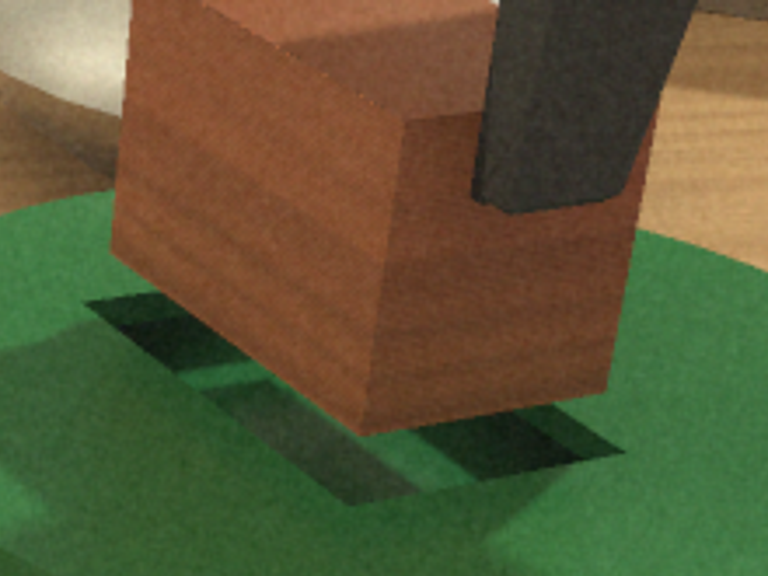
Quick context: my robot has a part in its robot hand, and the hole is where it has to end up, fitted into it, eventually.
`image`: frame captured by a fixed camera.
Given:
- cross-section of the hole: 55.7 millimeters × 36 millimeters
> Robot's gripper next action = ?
It's lined up and straight, so push it straight in.
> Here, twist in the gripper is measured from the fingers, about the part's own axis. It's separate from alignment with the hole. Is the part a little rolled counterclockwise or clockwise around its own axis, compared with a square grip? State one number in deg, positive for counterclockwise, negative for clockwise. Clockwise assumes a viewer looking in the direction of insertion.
0.0
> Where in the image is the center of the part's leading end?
(349, 321)
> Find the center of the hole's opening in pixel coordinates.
(344, 374)
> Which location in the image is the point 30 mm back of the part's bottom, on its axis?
(385, 53)
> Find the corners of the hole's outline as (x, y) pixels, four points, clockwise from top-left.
(80, 302), (340, 263), (626, 453), (348, 506)
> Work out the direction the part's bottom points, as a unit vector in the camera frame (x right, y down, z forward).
[-0.07, 0.84, 0.54]
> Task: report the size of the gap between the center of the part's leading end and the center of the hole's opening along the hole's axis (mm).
6.4 mm
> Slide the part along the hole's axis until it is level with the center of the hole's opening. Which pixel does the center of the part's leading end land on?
(341, 375)
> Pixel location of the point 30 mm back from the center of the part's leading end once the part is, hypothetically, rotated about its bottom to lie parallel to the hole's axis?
(384, 53)
